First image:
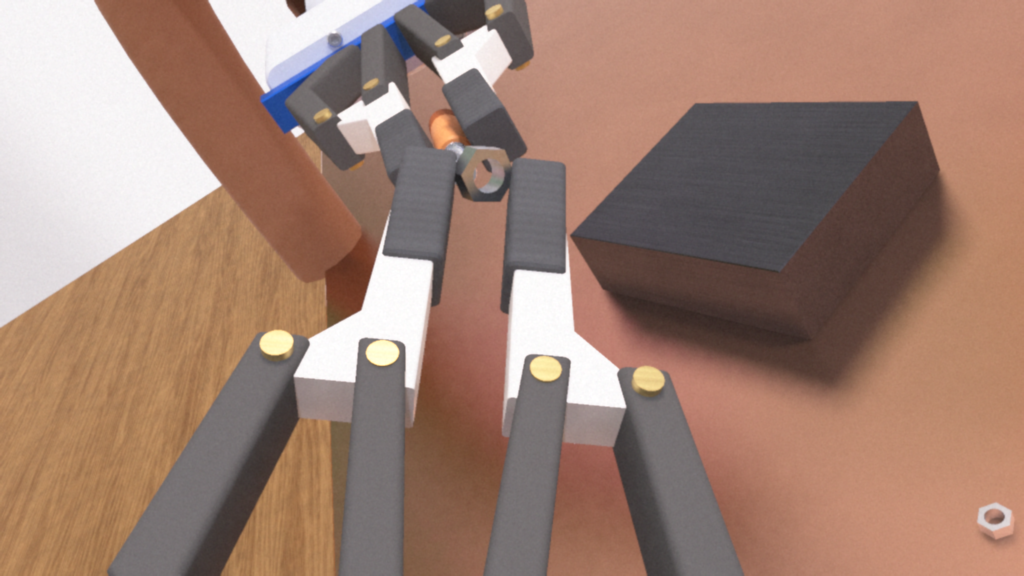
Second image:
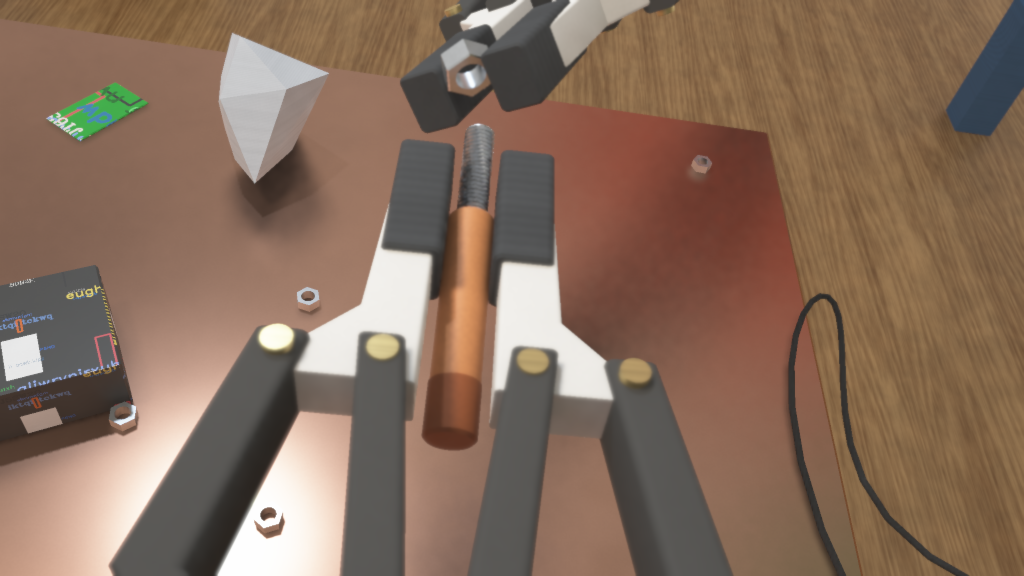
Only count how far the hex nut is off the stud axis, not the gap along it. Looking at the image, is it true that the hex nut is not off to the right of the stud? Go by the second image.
Yes
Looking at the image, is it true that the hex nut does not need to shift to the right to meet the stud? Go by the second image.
No
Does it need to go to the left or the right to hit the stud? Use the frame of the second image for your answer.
right
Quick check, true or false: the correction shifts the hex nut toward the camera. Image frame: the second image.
False
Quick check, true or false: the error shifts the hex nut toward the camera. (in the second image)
True
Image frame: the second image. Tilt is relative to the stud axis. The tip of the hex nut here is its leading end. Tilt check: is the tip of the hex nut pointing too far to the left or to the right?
right
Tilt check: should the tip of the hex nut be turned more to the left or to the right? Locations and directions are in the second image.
left
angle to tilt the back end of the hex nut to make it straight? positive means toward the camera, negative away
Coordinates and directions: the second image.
+8°
